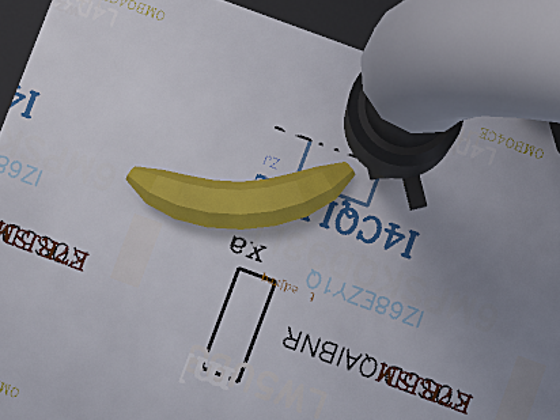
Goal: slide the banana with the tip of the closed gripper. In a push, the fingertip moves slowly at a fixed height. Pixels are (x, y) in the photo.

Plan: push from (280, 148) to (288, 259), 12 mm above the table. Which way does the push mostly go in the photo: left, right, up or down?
down

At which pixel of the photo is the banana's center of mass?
(240, 197)

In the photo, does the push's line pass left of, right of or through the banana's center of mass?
Right of it

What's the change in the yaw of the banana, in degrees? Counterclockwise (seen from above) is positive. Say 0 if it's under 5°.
-54
